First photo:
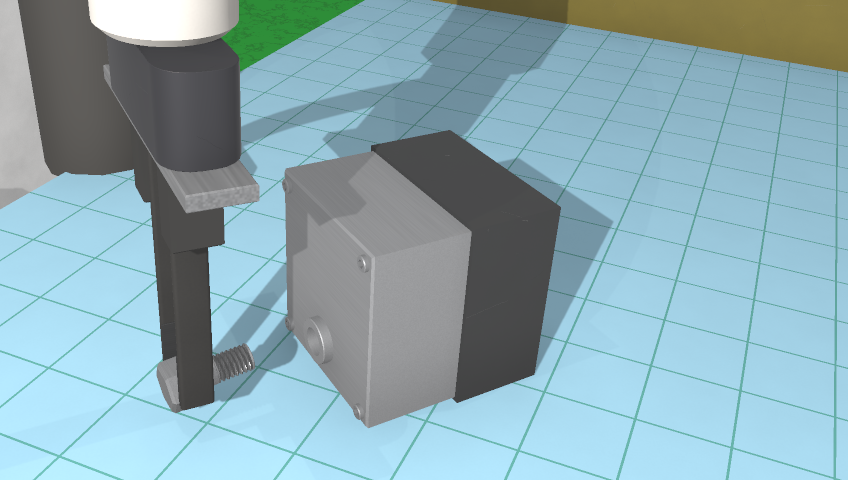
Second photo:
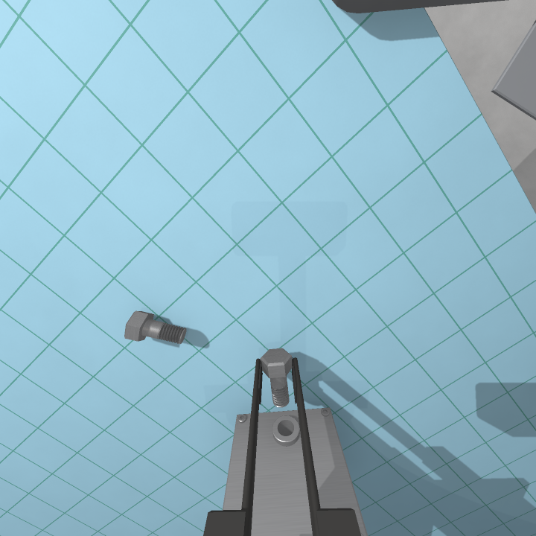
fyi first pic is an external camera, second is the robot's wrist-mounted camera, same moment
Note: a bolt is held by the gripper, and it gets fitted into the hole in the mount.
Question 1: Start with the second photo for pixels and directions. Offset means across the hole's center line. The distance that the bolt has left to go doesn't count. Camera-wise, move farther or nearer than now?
Farther
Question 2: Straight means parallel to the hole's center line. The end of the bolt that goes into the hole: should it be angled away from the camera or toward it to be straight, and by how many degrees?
Away from the camera, 5.0°
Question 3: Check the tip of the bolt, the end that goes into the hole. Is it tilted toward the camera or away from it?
Toward the camera
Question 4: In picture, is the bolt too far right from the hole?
No
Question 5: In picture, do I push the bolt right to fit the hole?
Yes
